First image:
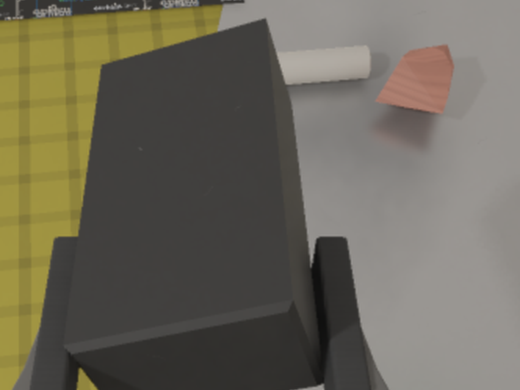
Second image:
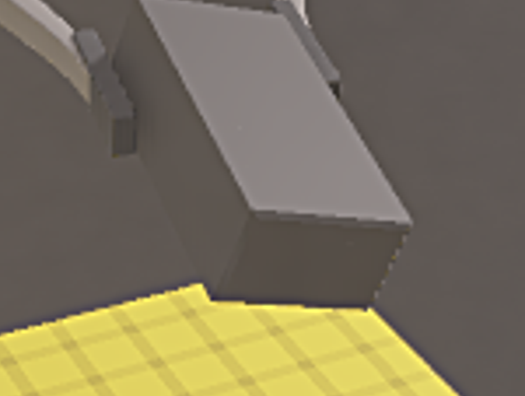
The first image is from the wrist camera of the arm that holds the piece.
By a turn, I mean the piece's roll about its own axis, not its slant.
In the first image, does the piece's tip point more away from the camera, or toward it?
Away
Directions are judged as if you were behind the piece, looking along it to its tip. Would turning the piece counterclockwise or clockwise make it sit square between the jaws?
Clockwise
